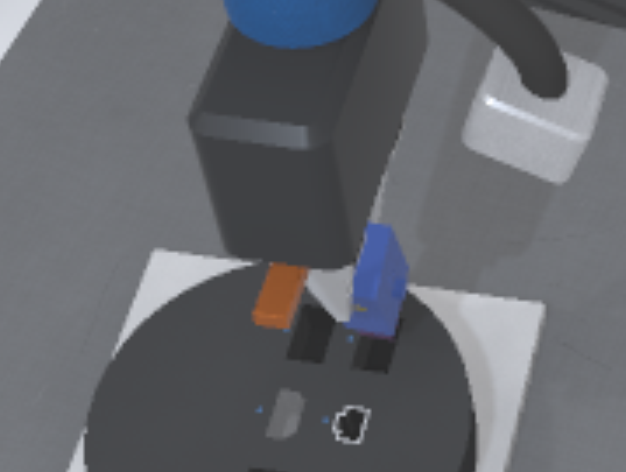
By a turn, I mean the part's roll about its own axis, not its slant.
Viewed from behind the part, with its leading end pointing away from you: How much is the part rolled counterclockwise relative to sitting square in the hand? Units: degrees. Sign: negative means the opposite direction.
1
